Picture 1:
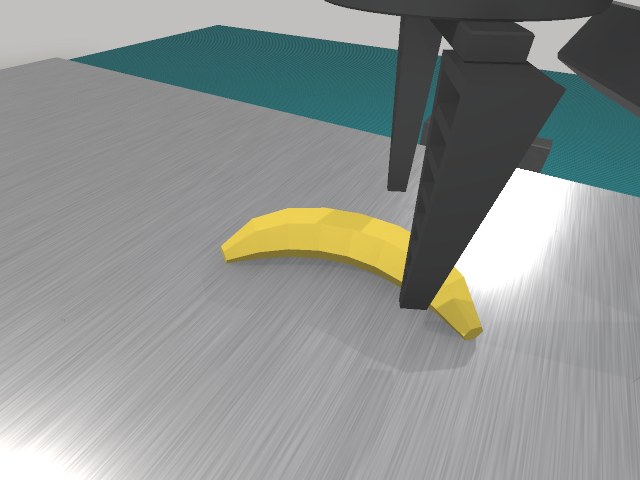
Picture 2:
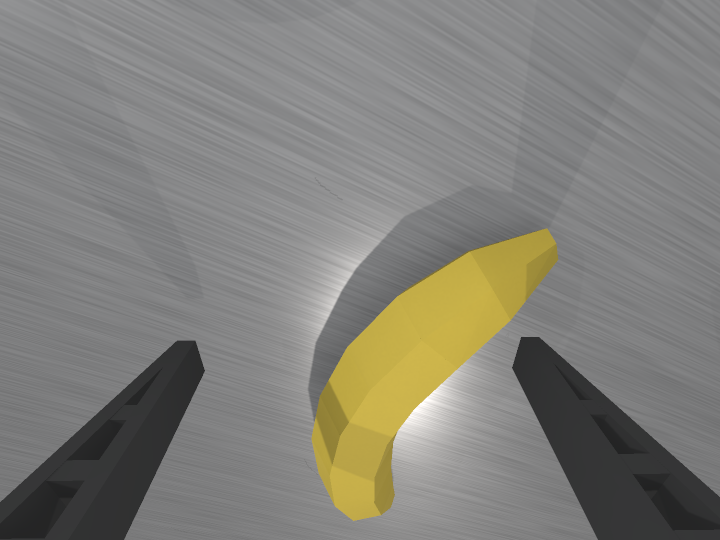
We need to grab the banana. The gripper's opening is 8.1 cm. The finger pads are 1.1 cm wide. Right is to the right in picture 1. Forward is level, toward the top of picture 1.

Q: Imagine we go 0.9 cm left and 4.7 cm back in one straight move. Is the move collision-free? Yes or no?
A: No
